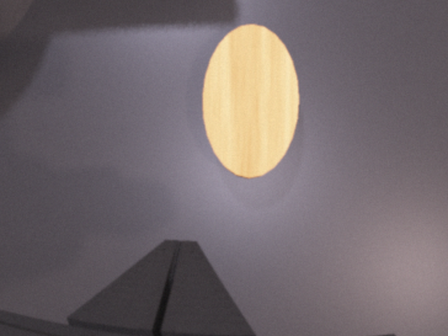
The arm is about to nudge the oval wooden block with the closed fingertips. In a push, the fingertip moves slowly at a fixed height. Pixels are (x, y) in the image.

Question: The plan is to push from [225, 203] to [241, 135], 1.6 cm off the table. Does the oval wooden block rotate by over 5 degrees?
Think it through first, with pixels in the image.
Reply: In the image, it goes mostly up.
The center of mass is at [250, 101].
The push's line passes through the center of mass.
Pushing up, through the center of mass, slides it with almost no turn.
Answer: No
